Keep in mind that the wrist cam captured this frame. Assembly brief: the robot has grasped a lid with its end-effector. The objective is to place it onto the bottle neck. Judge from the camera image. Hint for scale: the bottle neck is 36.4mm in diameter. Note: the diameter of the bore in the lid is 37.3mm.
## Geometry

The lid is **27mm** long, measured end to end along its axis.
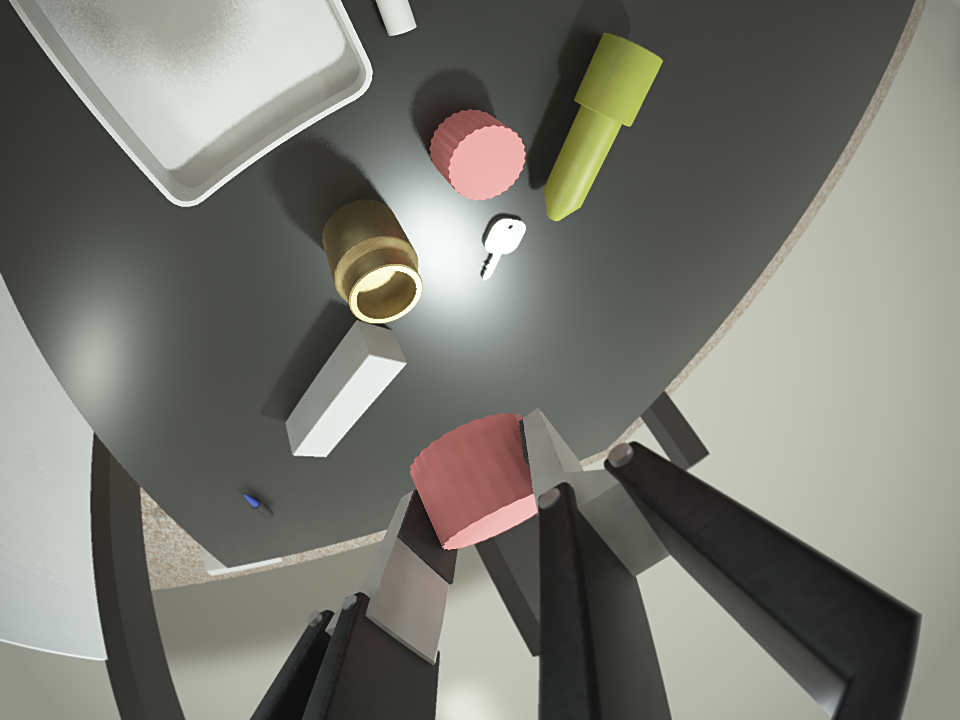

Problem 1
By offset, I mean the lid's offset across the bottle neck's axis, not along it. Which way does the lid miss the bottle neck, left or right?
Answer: right

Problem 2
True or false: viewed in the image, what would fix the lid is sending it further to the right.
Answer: False

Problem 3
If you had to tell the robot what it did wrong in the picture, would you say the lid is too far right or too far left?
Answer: I'd say it's too far right.

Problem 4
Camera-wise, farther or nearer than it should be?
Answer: Nearer

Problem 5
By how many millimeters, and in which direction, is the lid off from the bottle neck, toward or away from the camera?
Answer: 7 mm toward the camera
